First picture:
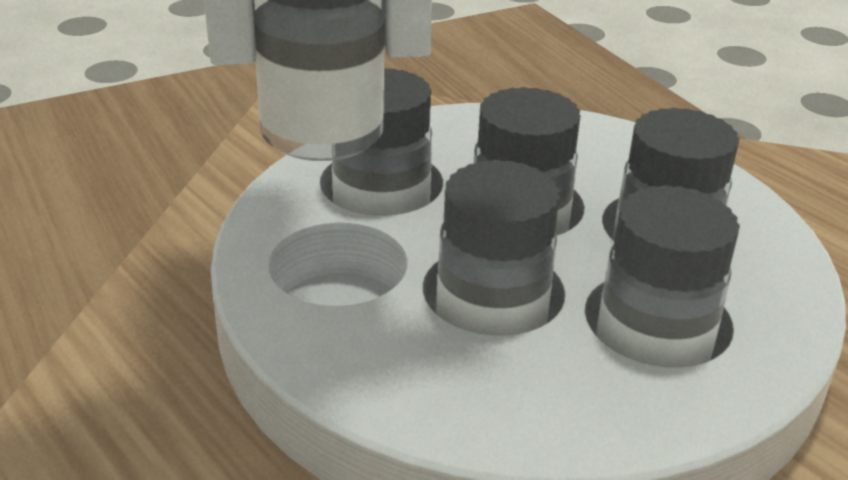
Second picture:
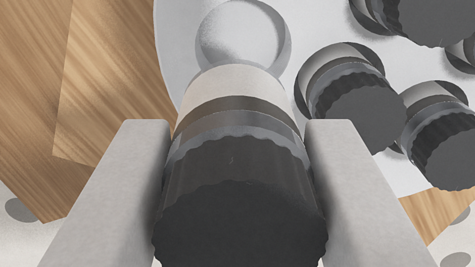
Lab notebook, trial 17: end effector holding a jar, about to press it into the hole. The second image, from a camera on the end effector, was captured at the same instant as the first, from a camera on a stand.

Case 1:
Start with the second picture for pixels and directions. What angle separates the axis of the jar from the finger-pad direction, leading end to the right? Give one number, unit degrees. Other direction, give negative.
-1

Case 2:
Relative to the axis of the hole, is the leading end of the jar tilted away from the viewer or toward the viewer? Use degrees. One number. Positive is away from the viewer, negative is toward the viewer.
0

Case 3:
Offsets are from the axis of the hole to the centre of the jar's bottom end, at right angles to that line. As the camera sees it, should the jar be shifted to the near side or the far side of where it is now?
the near side

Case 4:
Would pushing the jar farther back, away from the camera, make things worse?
Yes

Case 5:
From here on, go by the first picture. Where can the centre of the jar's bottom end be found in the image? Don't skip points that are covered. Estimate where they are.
(321, 133)

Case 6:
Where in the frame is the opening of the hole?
(338, 261)

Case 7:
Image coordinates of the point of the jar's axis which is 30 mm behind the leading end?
(319, 23)

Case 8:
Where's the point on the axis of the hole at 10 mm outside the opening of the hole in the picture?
(337, 232)

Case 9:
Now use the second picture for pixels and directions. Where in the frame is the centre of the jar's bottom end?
(235, 106)

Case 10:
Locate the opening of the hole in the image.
(243, 49)

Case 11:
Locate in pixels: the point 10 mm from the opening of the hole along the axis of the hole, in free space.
(243, 57)

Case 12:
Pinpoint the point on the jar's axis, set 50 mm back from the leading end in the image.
(240, 239)

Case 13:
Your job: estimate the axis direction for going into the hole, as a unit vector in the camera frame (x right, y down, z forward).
[-0.01, -0.52, 0.85]

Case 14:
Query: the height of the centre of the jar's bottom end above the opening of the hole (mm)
43.5 mm

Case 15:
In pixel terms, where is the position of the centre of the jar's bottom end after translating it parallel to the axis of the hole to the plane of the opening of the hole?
(234, 58)

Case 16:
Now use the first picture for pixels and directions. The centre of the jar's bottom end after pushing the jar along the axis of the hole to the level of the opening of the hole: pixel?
(326, 270)

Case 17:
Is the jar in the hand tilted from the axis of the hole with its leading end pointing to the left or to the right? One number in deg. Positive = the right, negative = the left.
-1
